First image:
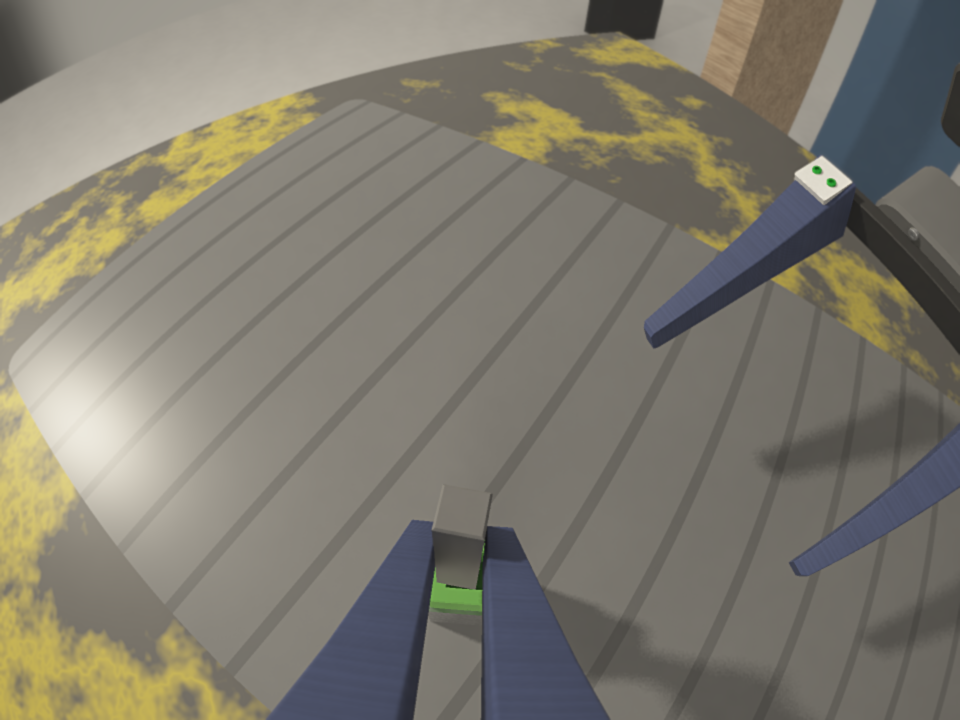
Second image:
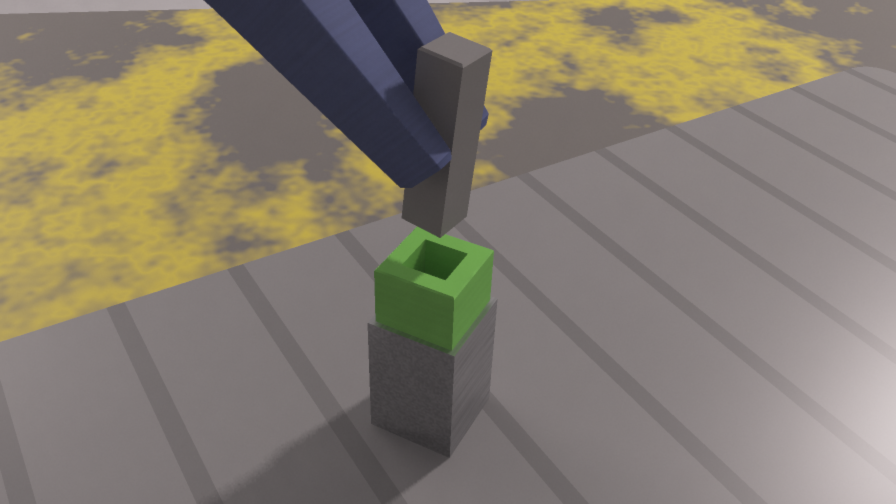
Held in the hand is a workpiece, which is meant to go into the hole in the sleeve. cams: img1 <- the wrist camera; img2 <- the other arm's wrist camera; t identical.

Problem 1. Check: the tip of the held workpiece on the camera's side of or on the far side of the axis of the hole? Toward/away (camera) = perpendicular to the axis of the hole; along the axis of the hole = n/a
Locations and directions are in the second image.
far side
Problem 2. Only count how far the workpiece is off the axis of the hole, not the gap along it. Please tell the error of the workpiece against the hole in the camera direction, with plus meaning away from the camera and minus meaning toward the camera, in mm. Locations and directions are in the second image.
+2.5 mm
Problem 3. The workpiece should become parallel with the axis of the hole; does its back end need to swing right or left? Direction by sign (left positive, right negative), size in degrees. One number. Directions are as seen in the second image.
5
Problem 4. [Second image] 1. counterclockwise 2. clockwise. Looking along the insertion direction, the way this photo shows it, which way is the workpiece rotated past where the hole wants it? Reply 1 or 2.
2
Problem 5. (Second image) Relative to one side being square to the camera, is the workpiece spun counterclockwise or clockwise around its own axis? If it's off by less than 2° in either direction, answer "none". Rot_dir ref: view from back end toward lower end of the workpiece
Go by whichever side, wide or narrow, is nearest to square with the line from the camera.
clockwise
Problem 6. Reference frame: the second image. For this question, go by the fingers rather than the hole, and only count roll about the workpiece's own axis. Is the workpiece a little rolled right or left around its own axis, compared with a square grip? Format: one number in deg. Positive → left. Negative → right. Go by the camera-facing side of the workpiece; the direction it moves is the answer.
7
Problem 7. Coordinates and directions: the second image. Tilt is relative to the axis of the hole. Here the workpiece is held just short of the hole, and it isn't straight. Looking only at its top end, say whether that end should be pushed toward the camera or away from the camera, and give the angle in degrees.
Away from the camera, 2°
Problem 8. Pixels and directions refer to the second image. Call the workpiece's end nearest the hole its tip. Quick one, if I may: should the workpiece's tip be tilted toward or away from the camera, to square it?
Toward
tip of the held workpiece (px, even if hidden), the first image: (459, 568)
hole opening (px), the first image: (466, 570)
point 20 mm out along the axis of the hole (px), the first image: (468, 555)
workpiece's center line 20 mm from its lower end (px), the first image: (460, 545)
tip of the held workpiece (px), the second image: (434, 219)
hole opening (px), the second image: (435, 259)
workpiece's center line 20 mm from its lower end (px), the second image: (443, 144)
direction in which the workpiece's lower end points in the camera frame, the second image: [-0.11, 0.77, 0.63]
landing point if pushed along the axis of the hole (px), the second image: (433, 252)
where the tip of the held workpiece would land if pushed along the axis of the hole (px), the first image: (459, 574)
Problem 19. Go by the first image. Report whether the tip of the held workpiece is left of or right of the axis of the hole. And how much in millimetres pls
2.1 mm left
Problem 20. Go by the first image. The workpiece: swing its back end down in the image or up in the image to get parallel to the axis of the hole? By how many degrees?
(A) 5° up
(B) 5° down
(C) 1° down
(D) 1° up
B
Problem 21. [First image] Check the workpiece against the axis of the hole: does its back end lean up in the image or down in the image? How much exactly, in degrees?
5° up
